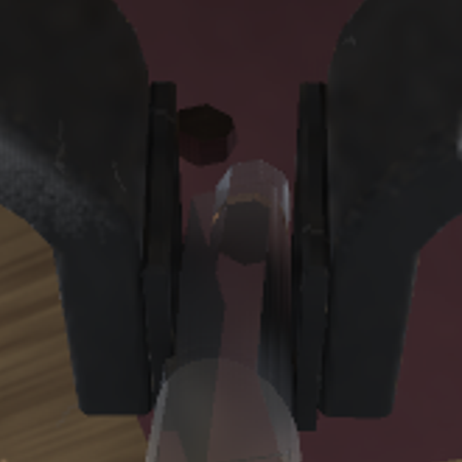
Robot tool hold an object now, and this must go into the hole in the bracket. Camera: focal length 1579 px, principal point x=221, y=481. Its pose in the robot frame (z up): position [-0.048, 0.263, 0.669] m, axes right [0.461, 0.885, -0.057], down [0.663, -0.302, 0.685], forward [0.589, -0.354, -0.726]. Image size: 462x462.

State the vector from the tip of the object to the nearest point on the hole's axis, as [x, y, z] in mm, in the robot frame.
[0.3, -5.0, 0.0]
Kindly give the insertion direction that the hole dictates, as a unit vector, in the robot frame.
[0.00, 0.00, -1.00]
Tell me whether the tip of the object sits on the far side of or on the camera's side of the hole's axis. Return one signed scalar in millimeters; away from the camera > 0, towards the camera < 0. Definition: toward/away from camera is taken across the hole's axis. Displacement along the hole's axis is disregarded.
-2.9
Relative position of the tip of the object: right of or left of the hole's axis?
right
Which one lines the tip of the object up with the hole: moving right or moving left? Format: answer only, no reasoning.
left
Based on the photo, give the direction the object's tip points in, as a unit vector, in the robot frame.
[0.04, -0.01, -1.00]
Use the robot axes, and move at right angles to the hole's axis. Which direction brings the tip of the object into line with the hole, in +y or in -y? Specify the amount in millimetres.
5.0 mm -y
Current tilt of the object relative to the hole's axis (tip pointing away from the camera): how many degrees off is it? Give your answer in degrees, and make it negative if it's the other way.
2
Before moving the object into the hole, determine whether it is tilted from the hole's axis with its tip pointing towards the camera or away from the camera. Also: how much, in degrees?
2° away
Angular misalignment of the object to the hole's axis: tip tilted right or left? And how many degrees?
1° right
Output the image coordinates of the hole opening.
x=202, y=135
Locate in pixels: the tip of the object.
x=254, y=190
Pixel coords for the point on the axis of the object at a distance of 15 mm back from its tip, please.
x=241, y=314
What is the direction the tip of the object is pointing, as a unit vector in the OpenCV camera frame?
[0.07, -0.66, 0.75]
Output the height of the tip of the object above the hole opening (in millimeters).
11.2
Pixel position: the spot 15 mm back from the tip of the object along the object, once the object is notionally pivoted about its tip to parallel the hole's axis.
x=244, y=321
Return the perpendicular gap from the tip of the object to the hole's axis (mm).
5.0
